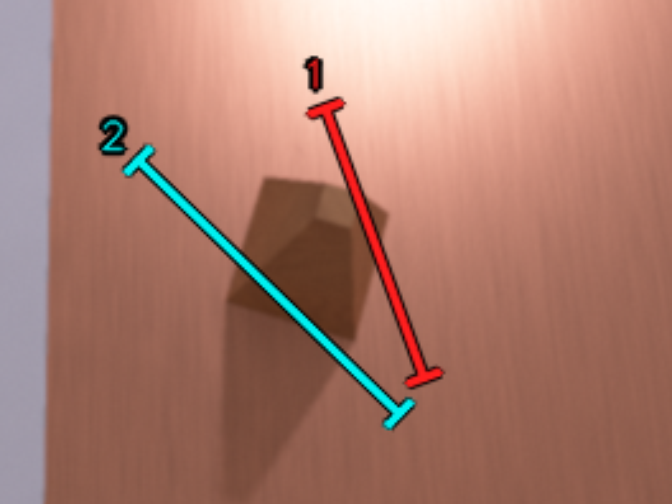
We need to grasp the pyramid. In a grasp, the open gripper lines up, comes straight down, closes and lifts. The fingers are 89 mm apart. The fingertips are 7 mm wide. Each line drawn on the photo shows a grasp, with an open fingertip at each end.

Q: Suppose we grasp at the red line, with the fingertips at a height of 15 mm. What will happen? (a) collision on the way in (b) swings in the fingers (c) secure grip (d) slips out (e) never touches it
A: d
